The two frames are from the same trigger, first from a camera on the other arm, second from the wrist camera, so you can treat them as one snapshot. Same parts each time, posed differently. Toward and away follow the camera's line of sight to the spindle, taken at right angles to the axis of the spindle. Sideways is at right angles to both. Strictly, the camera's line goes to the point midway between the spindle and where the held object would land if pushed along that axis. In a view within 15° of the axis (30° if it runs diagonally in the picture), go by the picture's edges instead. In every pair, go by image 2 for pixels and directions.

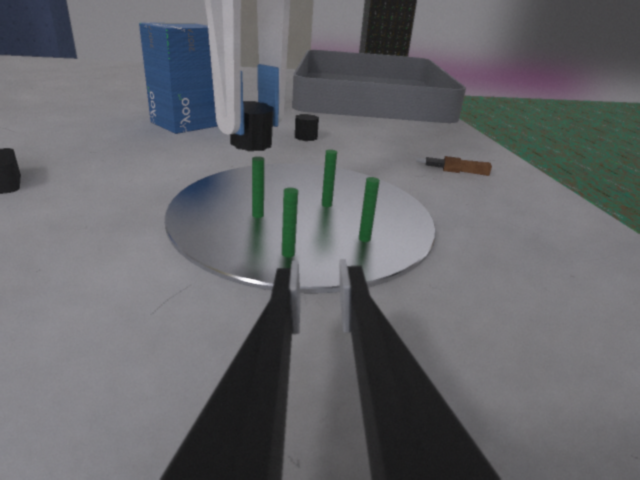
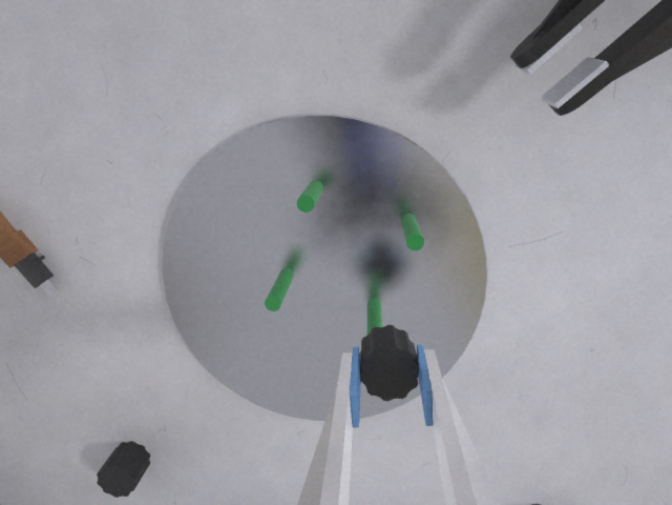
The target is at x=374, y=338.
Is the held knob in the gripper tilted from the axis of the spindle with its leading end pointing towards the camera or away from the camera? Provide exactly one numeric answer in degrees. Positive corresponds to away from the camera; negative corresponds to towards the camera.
+3.9
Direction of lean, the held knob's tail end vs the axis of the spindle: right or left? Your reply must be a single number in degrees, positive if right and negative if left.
+1.2
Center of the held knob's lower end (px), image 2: x=386, y=350

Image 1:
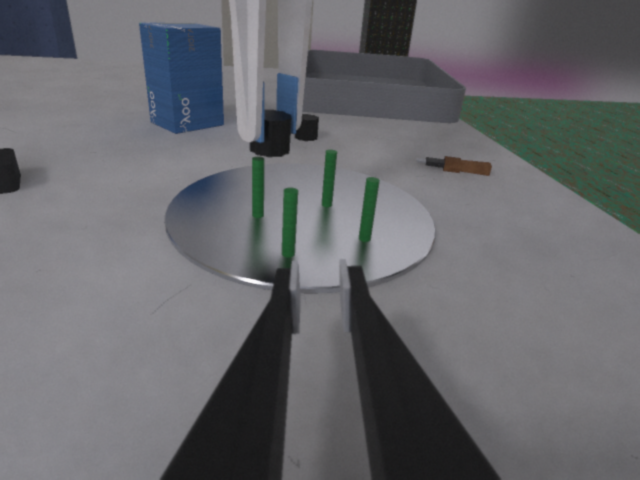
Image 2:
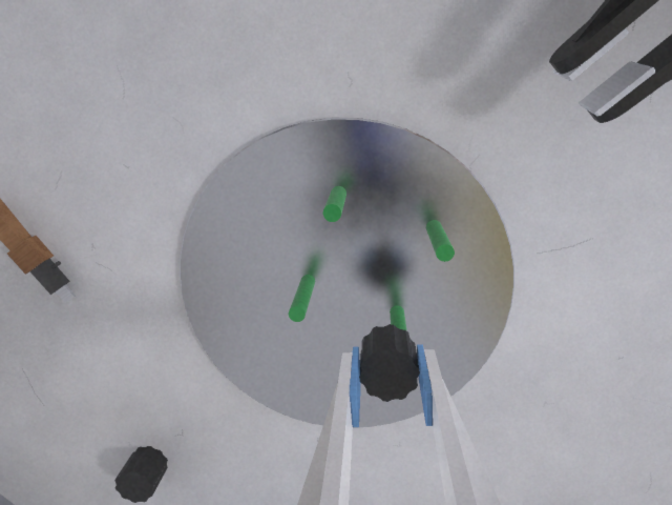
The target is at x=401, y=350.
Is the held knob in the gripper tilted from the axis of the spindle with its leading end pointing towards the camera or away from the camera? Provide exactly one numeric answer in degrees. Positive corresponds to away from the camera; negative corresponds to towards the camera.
+1.8
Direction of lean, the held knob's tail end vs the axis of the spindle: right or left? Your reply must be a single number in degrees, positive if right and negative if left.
-0.1
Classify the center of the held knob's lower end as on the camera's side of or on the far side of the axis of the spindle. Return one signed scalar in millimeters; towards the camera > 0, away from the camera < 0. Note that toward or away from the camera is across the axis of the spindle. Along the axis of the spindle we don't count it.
+3.3
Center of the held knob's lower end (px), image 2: x=387, y=349

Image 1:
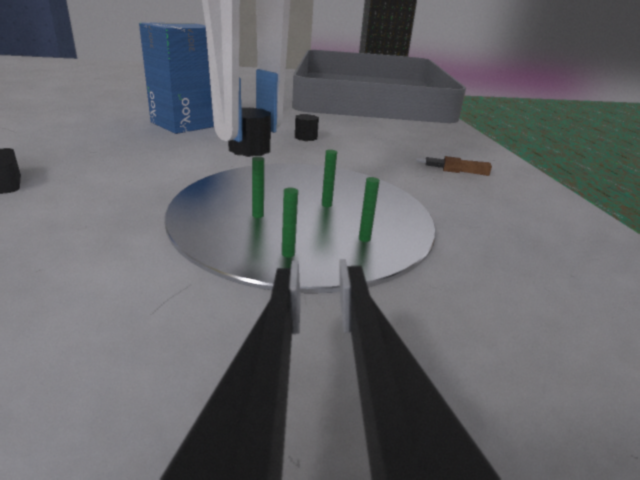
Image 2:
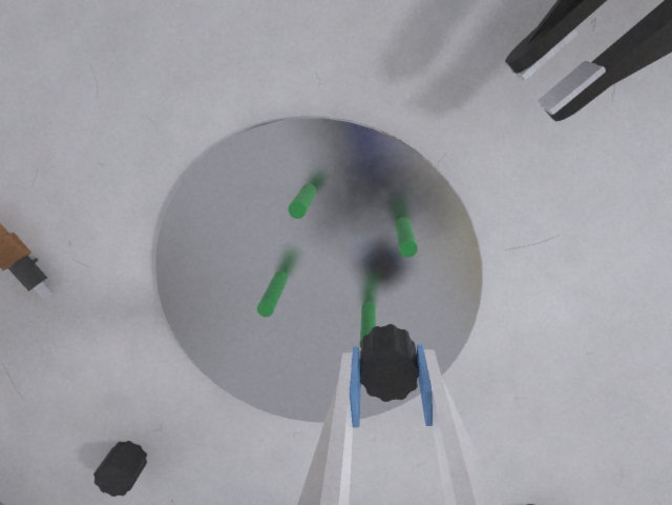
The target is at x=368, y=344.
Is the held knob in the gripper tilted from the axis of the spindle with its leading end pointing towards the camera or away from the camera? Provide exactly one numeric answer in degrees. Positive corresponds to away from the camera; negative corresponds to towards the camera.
0.0
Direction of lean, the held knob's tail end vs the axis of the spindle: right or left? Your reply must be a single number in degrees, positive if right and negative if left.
0.0
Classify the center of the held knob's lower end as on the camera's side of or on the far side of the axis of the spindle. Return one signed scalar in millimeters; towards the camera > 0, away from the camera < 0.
+2.3
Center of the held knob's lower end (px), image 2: x=387, y=348

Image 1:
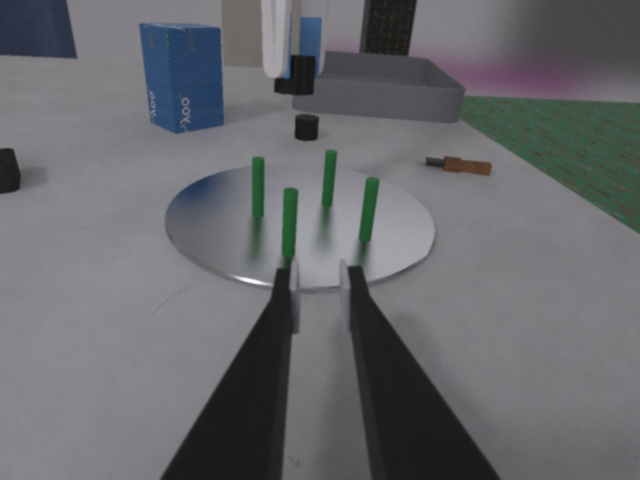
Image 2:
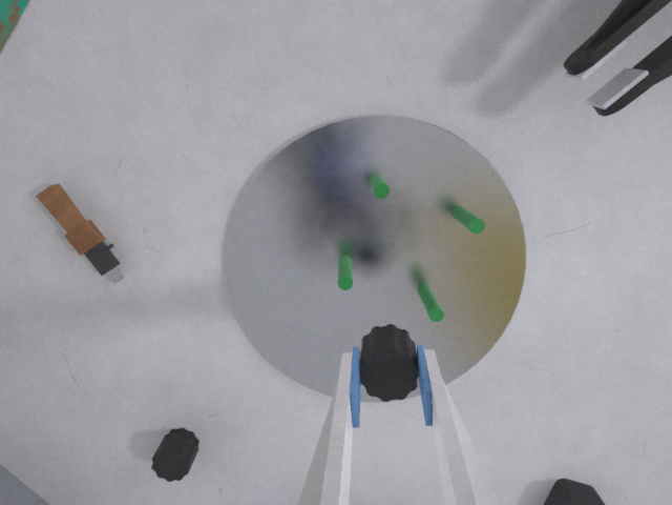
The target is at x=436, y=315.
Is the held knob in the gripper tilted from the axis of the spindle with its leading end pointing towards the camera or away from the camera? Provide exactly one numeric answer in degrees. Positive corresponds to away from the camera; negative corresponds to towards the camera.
-2.5
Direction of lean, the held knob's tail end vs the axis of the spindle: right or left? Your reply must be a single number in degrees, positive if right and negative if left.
-4.8
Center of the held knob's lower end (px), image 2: x=387, y=348

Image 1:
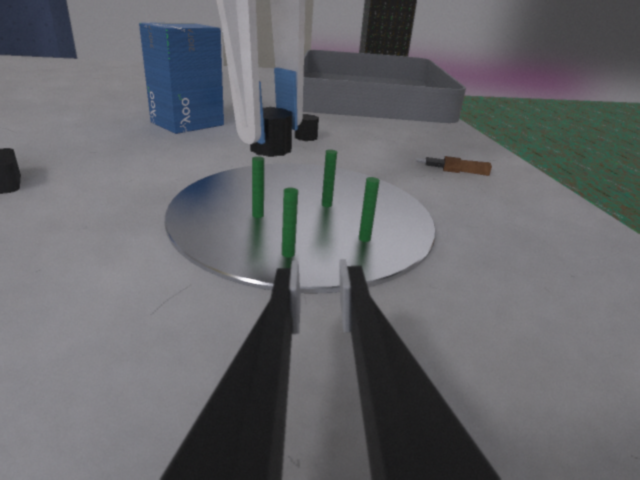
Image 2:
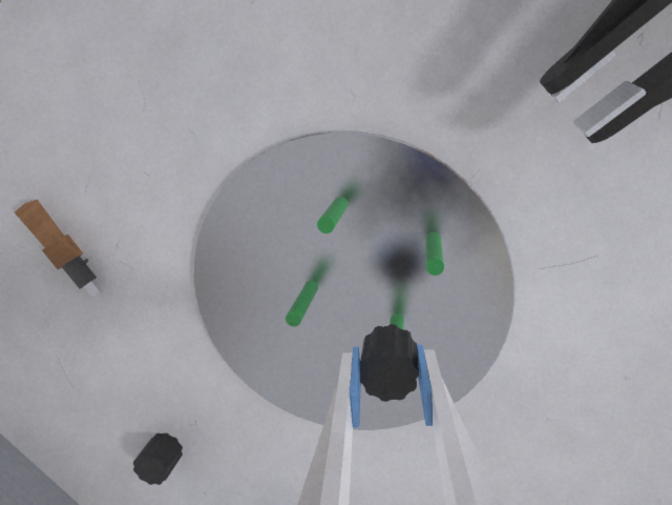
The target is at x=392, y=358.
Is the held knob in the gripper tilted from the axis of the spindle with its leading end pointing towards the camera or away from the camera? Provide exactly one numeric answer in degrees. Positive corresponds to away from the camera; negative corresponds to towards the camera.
+1.0
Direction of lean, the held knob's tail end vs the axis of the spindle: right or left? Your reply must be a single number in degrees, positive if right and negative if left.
+2.1
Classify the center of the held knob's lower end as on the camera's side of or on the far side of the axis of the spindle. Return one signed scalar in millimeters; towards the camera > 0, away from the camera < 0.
+8.6
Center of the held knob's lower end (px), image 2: x=389, y=348
